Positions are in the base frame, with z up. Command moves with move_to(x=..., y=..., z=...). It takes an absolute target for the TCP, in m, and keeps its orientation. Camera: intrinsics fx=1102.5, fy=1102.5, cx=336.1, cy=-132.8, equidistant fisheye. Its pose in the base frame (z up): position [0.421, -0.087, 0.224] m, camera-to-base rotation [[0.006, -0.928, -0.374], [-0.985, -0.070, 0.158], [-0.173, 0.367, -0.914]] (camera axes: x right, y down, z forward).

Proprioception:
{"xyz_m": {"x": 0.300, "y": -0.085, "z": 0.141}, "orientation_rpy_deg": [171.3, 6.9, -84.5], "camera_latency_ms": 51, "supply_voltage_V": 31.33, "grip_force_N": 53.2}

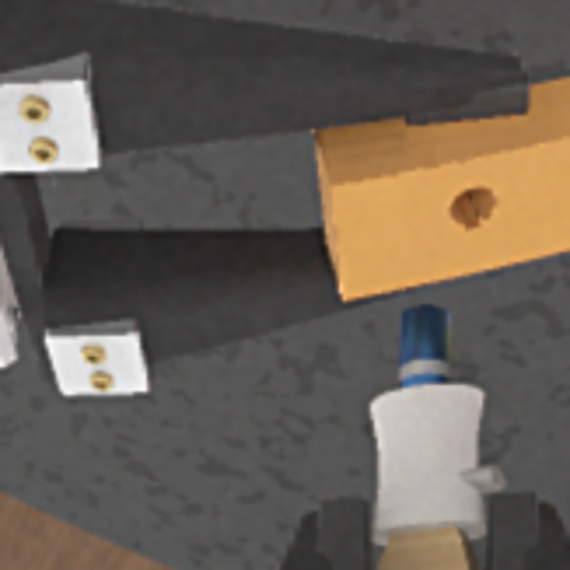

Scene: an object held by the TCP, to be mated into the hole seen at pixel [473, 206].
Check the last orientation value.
[171.3, 6.9, -84.5]
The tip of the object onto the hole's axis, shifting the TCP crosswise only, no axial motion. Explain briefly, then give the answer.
Now at {"x": 0.300, "y": -0.085, "z": 0.141}
Move by {"x": -0.009, "y": -0.016, "z": -0.007}
x: 0.300 - 0.009 = 0.291
y: -0.085 - 0.016 = -0.101
z: 0.141 - 0.007 = 0.134
Answer: move_to(x=0.291, y=-0.101, z=0.134)
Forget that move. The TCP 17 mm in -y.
move_to(x=0.300, y=-0.102, z=0.141)
